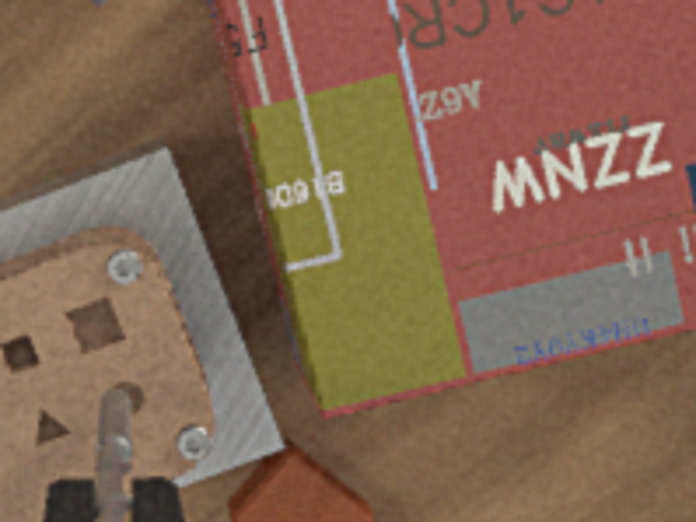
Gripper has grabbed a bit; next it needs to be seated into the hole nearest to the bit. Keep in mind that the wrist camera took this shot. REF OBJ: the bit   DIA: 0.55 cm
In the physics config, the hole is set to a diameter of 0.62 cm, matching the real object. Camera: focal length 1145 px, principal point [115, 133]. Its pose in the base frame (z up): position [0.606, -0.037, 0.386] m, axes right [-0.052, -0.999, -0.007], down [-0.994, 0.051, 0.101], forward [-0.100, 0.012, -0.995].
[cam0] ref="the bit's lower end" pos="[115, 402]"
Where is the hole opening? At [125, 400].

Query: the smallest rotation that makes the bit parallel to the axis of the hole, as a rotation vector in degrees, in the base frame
[0, -3, 0]
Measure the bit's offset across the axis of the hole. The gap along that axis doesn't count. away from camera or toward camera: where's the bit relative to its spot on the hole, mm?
toward camera, 1.0 mm
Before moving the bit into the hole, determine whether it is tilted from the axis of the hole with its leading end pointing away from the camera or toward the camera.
Away
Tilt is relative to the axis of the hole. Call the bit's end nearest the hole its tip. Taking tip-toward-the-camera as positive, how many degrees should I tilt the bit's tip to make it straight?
2.7 degrees
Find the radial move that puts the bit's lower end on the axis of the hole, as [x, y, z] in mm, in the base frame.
[-1.1, -1.7, 0.0]
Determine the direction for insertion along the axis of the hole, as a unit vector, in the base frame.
[0.00, 0.00, -1.00]
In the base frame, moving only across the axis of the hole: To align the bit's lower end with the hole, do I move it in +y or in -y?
-y
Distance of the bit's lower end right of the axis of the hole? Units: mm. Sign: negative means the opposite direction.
-1.7
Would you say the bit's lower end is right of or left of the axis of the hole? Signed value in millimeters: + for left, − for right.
1.7
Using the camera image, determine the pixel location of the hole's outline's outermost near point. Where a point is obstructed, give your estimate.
[125, 383]
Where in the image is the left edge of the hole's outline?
[107, 400]
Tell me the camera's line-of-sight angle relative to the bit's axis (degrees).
16.4
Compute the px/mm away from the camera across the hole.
5.5
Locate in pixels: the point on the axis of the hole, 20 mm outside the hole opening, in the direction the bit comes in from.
[125, 442]
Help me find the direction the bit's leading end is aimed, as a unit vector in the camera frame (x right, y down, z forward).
[0.01, -0.05, 1.00]
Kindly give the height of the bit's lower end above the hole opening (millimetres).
4.2
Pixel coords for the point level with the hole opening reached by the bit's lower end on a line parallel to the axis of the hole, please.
[115, 394]
